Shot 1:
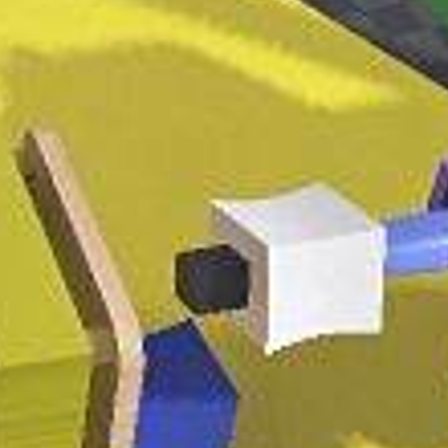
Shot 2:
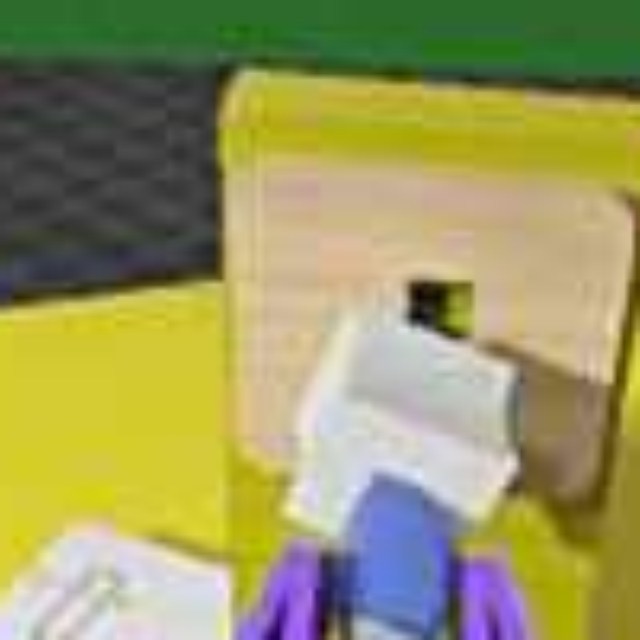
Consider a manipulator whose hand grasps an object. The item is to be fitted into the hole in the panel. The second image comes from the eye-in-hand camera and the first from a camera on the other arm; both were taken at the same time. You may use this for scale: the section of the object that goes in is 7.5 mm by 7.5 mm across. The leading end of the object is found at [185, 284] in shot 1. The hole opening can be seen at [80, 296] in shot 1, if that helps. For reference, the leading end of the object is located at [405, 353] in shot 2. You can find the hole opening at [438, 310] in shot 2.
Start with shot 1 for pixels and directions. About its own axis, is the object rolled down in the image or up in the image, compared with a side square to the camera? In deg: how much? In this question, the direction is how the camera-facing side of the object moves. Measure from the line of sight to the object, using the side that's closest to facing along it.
Unclear from this view: probably between 10.0° down and 48.0° down. I'd look again from closer, or from another side.
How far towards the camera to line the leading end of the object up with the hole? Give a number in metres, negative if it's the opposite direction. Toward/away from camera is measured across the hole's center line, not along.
-0.0037
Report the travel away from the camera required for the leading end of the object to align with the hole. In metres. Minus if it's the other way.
0.0037
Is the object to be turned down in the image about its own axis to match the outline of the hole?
Yes
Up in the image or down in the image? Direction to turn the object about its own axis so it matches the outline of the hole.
Down
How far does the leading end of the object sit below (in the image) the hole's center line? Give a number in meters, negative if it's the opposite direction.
0.0006
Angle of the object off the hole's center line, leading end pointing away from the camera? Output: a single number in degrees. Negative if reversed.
-3.6
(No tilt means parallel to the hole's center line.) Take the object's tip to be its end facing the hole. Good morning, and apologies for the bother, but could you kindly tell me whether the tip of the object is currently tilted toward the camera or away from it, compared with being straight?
Toward
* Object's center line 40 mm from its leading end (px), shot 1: [424, 242]
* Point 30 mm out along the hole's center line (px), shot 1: [267, 268]
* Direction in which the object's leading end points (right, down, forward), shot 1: [-0.97, 0.16, -0.20]
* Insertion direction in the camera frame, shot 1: [-0.98, 0.14, -0.13]
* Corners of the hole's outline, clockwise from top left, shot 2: [407, 276], [474, 282], [469, 342], [403, 336]
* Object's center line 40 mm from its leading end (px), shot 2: [391, 565]
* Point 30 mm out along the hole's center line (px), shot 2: [418, 438]
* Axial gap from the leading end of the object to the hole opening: 0.0154 m
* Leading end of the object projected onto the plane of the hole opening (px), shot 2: [416, 291]
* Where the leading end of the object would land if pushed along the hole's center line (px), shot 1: [87, 299]
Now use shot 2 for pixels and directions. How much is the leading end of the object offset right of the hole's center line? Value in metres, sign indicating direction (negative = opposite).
-0.0031
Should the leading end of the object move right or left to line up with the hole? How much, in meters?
Right, 0.0031 m
